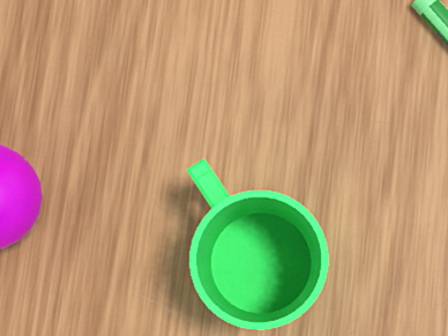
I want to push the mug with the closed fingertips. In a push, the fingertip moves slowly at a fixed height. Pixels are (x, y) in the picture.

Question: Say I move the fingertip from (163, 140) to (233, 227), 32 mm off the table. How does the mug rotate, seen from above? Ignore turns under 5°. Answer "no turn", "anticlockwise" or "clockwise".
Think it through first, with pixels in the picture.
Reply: In the picture, it goes mostly down.
The center of mass is at (254, 252).
The push's line passes through the center of mass.
Pushing down, through the center of mass, slides it with almost no turn.
Answer: no turn
